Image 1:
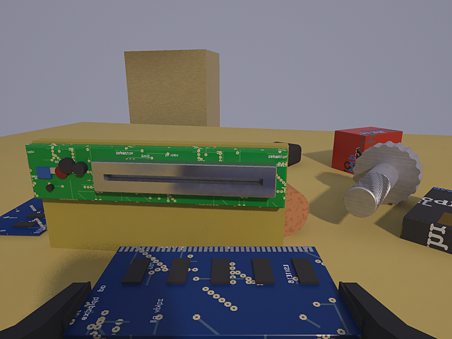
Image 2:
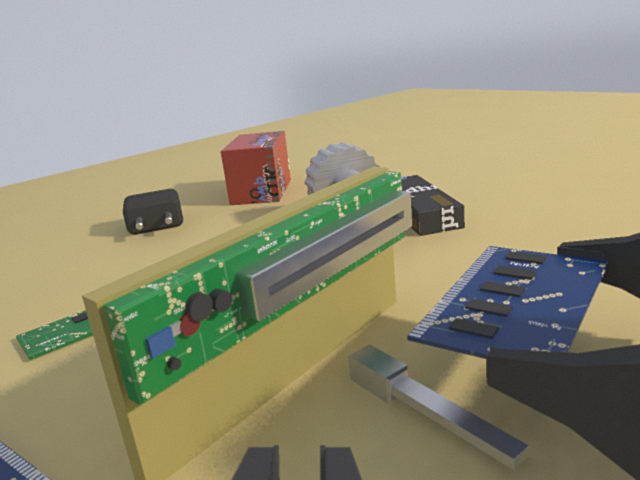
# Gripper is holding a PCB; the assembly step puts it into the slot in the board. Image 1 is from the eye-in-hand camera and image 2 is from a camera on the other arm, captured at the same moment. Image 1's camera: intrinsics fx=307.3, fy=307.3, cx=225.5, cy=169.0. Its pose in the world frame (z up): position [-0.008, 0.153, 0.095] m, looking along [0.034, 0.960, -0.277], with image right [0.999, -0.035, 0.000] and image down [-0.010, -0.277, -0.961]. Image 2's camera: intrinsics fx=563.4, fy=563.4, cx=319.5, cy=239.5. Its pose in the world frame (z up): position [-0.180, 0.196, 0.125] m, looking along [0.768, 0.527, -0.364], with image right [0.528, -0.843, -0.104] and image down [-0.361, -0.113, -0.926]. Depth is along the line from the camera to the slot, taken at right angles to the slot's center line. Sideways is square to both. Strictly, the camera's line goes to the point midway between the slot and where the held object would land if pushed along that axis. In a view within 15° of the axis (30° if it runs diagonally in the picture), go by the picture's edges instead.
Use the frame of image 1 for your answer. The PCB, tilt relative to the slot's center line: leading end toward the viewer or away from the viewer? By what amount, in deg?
Away, 3 degrees
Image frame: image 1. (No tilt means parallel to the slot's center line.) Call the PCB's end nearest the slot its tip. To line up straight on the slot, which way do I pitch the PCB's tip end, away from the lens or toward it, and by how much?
Toward the lens, 3°
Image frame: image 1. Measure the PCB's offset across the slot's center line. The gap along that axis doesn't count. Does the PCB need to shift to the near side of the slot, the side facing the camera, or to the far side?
near
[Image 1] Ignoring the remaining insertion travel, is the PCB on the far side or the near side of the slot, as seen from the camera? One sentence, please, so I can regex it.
It is on the far side.
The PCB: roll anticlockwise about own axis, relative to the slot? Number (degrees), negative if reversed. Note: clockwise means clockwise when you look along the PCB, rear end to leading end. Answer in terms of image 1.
0
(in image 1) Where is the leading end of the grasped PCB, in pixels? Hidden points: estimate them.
[217, 248]
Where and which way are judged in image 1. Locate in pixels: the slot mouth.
[181, 179]
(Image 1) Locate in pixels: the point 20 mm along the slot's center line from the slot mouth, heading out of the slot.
[169, 194]
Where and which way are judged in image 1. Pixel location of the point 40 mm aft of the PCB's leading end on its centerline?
[213, 326]
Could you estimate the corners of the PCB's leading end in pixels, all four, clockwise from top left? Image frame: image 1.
[124, 246], [310, 246], [310, 249], [124, 249]
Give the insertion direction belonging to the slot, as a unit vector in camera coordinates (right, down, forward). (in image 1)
[0.10, -0.28, 0.96]
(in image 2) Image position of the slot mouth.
[345, 247]
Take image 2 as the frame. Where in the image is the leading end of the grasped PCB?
[453, 286]
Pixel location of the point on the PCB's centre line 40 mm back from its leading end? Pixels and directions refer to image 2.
[574, 307]
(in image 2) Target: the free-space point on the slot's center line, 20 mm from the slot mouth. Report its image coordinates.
[393, 257]
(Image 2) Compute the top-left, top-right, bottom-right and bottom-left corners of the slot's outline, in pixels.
[268, 287], [403, 210], [403, 217], [269, 296]
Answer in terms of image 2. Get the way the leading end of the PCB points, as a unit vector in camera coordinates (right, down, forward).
[-0.82, -0.12, 0.56]
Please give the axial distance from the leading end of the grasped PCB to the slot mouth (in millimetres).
30.6 mm
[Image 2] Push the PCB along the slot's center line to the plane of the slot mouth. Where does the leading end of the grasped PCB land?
[381, 269]
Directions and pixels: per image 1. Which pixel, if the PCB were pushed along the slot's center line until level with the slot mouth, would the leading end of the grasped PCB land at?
[225, 215]
